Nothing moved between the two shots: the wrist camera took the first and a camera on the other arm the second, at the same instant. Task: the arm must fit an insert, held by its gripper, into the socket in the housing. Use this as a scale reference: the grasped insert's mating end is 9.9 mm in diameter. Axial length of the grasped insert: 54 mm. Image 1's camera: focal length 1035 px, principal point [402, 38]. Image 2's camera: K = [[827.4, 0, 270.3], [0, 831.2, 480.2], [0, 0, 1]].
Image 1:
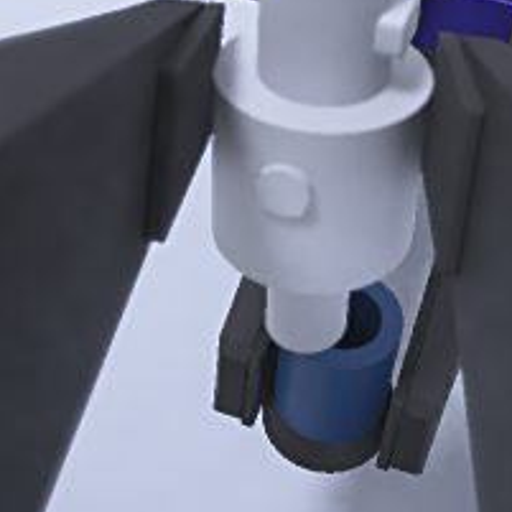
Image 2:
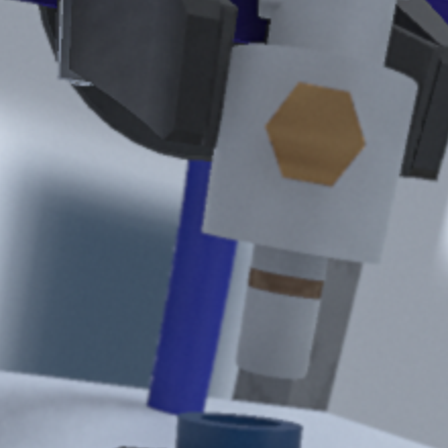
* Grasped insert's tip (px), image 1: [306, 324]
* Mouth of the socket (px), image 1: [344, 316]
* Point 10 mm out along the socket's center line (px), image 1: [352, 268]
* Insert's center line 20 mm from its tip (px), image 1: [315, 197]
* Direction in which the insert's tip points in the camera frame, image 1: [-0.10, 0.87, 0.49]
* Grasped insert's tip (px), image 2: [270, 370]
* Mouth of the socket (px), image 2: [240, 420]
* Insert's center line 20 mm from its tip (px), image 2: [297, 217]
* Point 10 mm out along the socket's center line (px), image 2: [247, 341]
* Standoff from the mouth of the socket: 6.3 mm
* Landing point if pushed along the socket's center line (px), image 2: [265, 416]
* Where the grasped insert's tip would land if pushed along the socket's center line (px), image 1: [301, 354]

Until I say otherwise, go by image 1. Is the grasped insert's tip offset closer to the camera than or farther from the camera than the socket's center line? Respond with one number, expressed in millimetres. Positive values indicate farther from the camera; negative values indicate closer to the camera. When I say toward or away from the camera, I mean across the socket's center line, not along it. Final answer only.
-6.8

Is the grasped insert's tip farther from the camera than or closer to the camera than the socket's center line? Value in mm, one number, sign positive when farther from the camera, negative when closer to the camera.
-6.8

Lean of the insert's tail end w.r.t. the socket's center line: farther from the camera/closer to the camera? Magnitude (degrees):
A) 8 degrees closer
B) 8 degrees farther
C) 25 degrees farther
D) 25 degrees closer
B

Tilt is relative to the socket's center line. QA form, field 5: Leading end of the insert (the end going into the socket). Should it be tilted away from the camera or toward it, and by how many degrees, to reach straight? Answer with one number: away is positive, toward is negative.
8°

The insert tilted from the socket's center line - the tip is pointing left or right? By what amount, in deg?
3 degrees right

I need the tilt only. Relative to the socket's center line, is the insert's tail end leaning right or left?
Left
